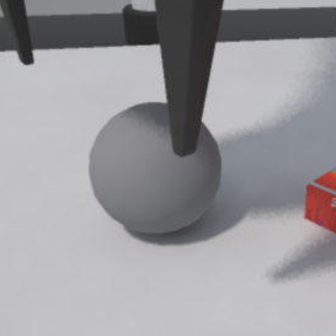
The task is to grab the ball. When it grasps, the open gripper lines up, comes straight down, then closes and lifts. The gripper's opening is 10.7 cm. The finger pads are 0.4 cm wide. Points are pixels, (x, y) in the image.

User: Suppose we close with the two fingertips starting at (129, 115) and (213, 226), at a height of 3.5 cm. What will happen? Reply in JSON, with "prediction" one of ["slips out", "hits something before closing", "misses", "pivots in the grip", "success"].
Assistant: {"prediction": "success"}
